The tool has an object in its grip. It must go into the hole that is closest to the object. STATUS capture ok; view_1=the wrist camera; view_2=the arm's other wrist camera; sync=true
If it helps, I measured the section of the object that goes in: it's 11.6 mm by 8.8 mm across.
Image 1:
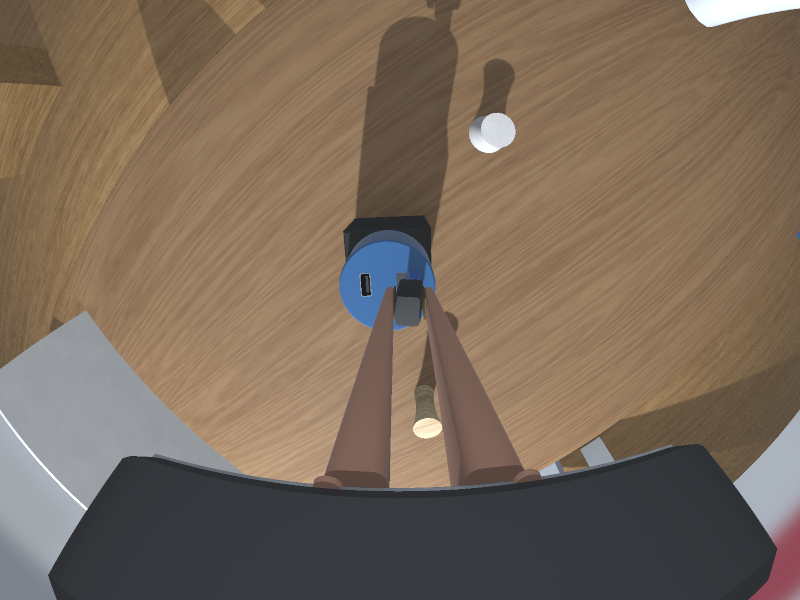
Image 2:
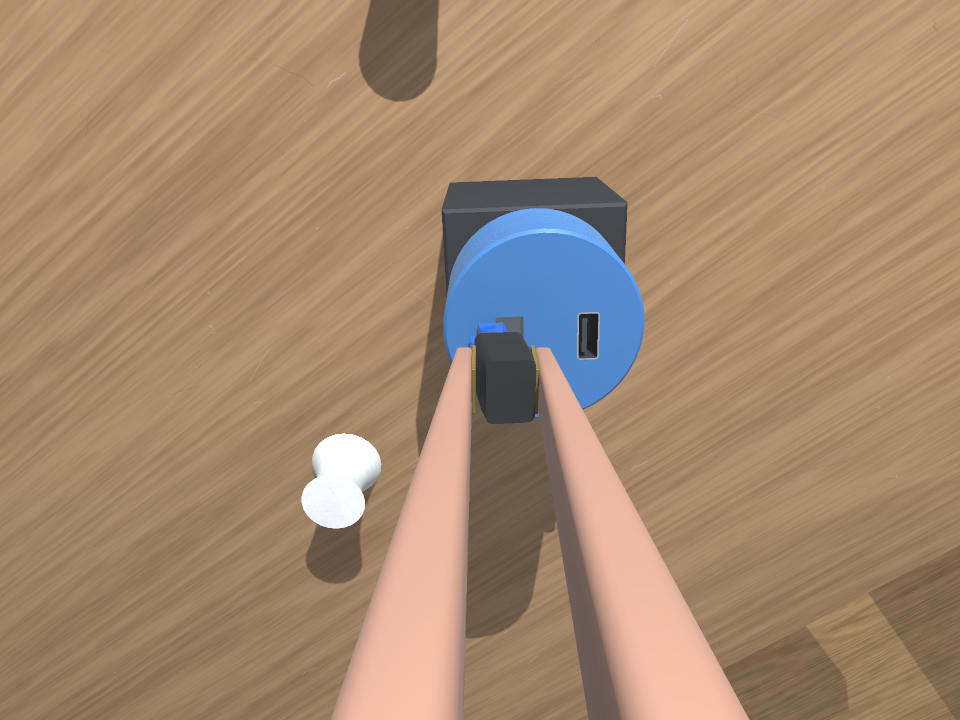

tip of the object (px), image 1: x=413, y=282
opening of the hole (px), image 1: x=403, y=283
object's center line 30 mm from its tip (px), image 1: x=408, y=307
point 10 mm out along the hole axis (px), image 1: x=403, y=290
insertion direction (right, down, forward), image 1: [0.00, -0.36, 0.93]
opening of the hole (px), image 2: x=509, y=339
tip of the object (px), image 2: x=490, y=343
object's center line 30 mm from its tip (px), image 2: x=507, y=384
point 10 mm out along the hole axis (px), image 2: x=511, y=353
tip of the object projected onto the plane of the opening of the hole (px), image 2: x=490, y=342
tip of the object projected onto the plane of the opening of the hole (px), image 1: x=413, y=281
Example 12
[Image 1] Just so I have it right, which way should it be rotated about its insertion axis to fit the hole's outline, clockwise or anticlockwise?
Anticlockwise
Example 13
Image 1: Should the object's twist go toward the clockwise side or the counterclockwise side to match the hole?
counterclockwise
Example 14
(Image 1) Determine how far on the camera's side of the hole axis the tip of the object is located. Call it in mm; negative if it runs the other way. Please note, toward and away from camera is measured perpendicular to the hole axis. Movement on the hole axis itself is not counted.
1
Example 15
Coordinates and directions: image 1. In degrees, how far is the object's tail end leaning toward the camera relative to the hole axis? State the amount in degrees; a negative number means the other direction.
-3
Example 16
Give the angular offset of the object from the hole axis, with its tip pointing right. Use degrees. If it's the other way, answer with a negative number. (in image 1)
7
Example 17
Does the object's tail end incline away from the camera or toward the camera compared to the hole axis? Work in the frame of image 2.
toward
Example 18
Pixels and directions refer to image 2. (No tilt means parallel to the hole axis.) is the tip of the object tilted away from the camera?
yes
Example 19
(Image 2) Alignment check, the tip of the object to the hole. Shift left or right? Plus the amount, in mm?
right, 5 mm
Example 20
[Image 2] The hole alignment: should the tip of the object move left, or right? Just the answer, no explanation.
right
